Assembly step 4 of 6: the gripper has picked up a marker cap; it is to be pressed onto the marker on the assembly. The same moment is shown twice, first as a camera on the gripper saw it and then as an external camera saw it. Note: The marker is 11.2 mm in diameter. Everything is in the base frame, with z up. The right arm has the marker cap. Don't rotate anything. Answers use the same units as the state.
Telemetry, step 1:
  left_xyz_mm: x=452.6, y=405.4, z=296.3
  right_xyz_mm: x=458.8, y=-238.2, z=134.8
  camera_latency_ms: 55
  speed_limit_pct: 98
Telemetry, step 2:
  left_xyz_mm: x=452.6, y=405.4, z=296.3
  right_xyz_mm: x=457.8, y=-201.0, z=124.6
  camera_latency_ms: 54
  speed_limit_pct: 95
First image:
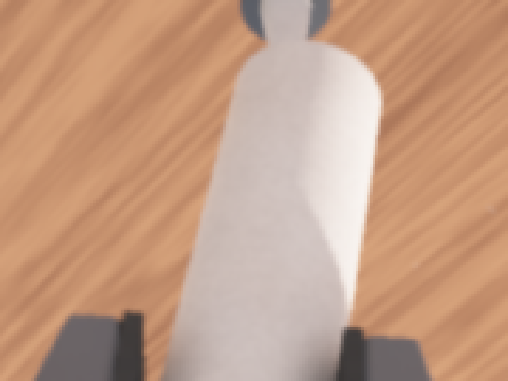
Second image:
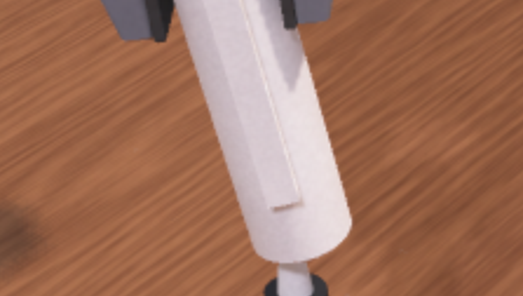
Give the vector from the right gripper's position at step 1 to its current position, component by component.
x=-1.0, y=37.2, z=-10.2
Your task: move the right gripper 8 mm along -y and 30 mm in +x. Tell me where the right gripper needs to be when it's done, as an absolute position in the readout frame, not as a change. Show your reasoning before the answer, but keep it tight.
Now at x=457.8, y=-201.0, z=124.6
Move by x=30.0, y=-8.0, z=0.0
x: 457.8 + 30.0 = 487.8
y: -201.0 - 8.0 = -209.0
z: 124.6 + 0.0 = 124.6
=> x=487.8, y=-209.0, z=124.6
